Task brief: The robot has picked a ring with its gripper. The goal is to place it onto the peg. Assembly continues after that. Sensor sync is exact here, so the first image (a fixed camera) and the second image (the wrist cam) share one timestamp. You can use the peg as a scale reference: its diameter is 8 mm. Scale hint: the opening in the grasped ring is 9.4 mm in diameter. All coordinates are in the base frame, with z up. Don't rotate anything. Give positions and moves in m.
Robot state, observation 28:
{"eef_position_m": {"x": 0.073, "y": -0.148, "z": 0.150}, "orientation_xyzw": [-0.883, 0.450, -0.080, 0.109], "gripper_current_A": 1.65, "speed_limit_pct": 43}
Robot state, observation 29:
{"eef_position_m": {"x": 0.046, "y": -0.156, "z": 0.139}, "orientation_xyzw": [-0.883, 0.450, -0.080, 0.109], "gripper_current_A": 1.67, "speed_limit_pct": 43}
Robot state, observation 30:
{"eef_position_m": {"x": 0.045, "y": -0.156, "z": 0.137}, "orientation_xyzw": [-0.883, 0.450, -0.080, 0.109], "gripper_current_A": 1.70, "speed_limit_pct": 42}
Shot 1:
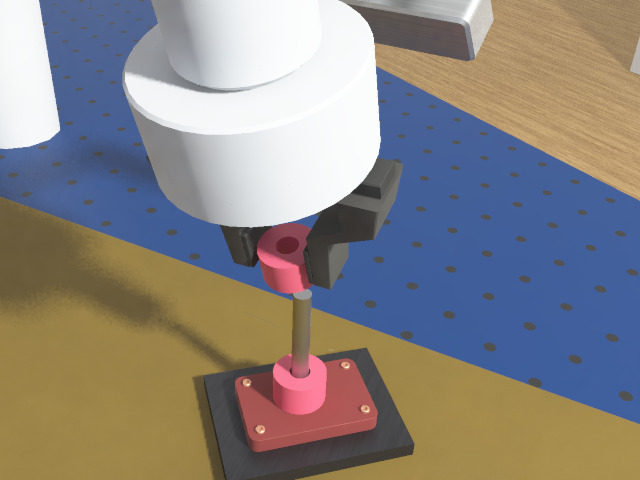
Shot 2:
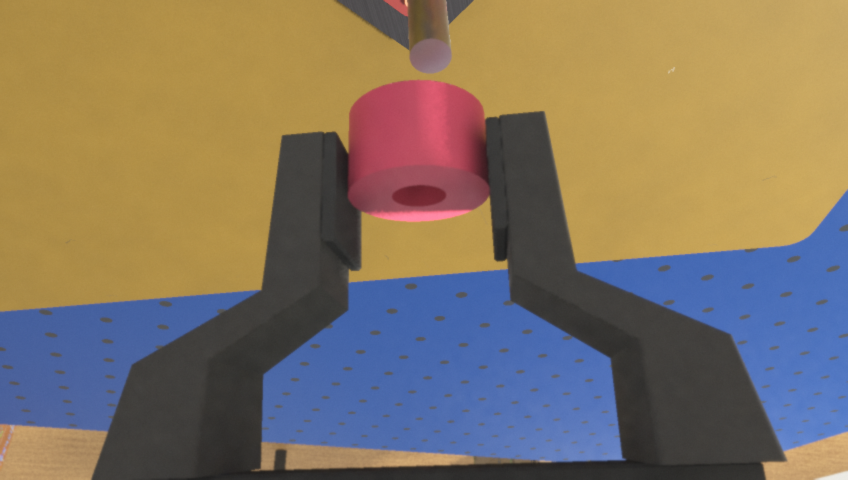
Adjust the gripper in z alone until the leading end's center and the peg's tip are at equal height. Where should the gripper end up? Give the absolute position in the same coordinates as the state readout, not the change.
{"x": 0.045, "y": -0.156, "z": 0.124}
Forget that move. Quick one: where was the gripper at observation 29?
{"x": 0.046, "y": -0.156, "z": 0.139}
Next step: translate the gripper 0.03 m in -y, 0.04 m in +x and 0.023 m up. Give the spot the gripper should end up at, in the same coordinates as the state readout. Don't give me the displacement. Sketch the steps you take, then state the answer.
Now at {"x": 0.045, "y": -0.156, "z": 0.137}
Move by {"x": 0.040, "y": -0.030, "z": 0.023}
x: 0.045 + 0.040 = 0.085
y: -0.156 - 0.030 = -0.186
z: 0.137 + 0.023 = 0.160
Answer: {"x": 0.085, "y": -0.186, "z": 0.160}
